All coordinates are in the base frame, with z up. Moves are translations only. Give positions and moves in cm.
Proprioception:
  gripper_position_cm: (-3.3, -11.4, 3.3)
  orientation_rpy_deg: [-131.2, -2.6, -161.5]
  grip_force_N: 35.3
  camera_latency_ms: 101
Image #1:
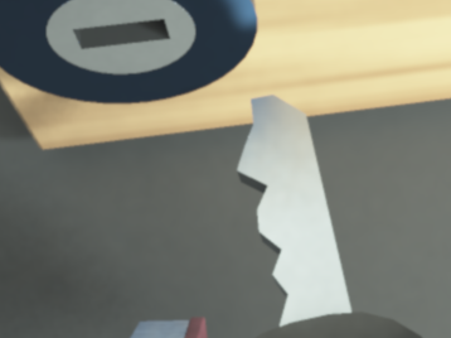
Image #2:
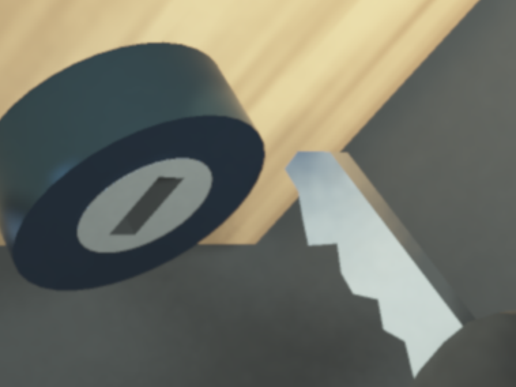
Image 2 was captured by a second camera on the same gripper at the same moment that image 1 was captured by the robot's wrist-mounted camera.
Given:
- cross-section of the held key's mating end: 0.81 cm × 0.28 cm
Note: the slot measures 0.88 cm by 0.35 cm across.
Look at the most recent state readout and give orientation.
[-131.2, -2.6, -161.5]
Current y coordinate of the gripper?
-11.4 cm
